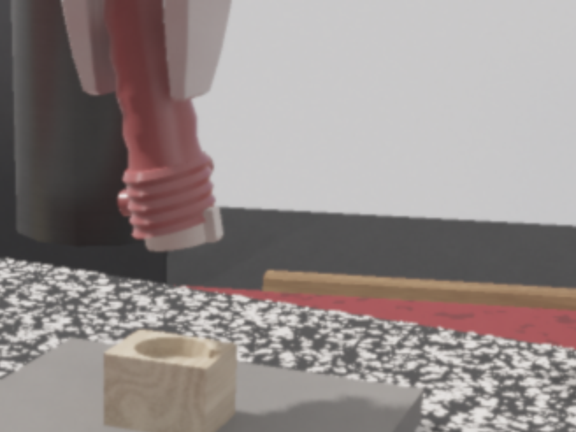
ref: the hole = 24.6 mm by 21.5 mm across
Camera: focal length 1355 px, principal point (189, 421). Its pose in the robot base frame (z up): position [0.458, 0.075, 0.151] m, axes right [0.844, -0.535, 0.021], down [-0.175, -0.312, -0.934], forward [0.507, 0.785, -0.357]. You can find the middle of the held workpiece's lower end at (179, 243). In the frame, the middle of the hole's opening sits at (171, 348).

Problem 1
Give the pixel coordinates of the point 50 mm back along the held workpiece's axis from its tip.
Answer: (150, 62)
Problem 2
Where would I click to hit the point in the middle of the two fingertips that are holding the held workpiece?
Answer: (147, 94)
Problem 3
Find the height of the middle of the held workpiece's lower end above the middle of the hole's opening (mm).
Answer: 28.4 mm
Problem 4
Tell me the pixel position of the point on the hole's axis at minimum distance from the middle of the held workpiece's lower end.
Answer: (173, 250)
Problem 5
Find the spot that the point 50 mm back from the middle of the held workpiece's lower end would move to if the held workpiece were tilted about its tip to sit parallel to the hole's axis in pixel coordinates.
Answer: (183, 61)
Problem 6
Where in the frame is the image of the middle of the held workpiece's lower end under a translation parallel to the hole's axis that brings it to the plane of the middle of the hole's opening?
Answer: (177, 339)
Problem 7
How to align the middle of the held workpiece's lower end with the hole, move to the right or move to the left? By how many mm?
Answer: Left, 1.8 mm
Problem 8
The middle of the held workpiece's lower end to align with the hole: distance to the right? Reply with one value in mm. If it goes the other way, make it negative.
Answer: -1.8
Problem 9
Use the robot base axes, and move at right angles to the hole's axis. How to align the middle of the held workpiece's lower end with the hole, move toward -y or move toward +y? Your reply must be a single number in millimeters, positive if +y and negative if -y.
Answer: -5.9
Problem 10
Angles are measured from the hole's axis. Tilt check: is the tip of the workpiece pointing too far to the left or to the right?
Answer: right
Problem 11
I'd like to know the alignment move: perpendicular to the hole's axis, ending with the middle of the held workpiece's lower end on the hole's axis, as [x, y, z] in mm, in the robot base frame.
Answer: [-5.8, -5.9, 0.0]
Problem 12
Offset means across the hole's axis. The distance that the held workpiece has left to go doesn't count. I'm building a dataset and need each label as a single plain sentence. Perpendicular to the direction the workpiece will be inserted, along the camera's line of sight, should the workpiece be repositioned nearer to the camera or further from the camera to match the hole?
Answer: It should be repositioned nearer to the camera.
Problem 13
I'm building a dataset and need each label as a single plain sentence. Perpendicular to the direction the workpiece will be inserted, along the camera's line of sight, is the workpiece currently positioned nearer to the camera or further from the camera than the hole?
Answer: It is positioned further from the camera.
